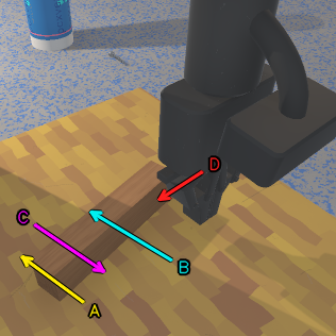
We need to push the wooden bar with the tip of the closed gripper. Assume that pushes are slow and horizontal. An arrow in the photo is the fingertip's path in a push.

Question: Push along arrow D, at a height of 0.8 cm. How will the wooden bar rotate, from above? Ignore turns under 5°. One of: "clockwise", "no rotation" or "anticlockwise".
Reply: no rotation
